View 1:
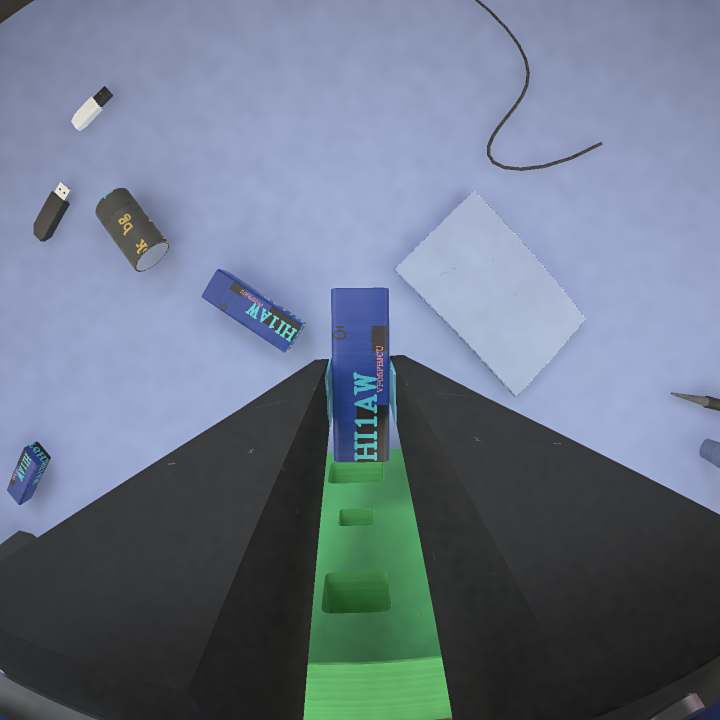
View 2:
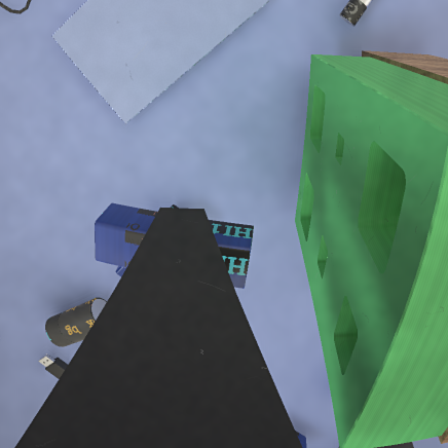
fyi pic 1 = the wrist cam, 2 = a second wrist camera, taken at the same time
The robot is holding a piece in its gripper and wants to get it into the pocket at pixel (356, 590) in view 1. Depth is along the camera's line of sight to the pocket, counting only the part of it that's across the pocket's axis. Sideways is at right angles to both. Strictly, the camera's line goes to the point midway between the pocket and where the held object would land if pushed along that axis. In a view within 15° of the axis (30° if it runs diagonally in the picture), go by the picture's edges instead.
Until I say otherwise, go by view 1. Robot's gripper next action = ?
Tilt the piece's back end 2.6 degrees to the left and 4.4 degrees toward the viewer, pivoting on its leading end. Move the piece 4.3 mm to the left and 39.0 mm toward the viewer. Then push it straight in.
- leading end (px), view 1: [361, 454]
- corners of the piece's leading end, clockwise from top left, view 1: [336, 447], [386, 446], [389, 462], [333, 462]
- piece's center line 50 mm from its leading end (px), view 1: [360, 311]
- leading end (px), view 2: [249, 256]
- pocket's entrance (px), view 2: [344, 335]
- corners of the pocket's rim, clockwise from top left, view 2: [345, 292], [359, 334], [342, 378], [333, 336]
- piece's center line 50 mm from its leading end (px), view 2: [120, 235]
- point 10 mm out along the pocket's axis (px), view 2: [312, 336]
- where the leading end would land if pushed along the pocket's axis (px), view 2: [326, 258]
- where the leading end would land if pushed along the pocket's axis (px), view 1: [365, 524]
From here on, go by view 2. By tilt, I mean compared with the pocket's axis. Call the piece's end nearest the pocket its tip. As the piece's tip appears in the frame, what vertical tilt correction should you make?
Tip tilted up
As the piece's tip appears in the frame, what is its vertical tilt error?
Tip tilted down
